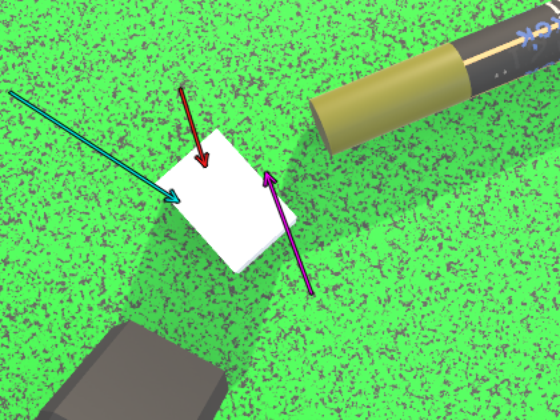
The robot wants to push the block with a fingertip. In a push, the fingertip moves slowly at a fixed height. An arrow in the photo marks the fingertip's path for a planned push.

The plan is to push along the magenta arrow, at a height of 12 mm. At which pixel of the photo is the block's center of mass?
(228, 203)

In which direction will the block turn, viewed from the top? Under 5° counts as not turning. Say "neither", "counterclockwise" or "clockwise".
counterclockwise
